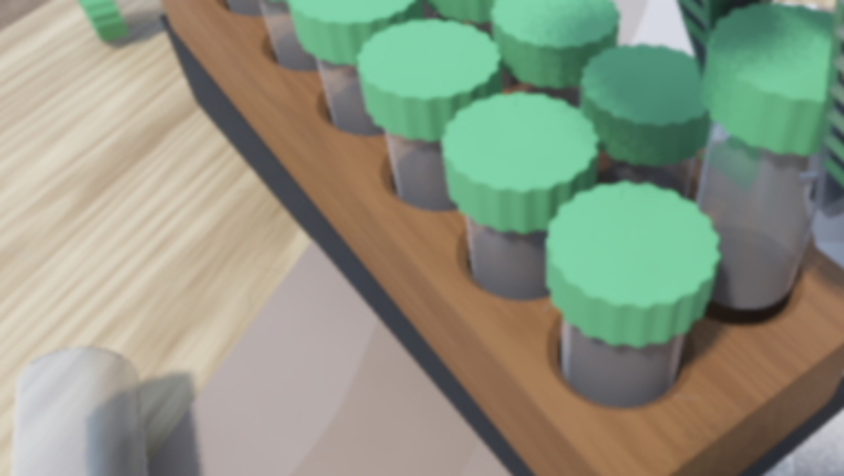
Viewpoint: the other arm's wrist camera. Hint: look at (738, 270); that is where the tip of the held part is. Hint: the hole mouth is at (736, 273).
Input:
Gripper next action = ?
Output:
It's lined up and straight, so slide it straight in.
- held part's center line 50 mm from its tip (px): (797, 52)
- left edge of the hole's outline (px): (680, 258)
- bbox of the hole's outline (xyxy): [679, 232, 794, 319]
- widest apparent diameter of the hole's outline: 117 px
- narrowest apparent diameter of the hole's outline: 84 px
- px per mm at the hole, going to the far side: 3.5
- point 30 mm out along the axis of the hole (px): (768, 159)
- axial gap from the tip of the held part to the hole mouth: 1 mm
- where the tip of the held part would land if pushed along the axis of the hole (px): (736, 274)
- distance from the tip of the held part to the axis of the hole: 0 mm
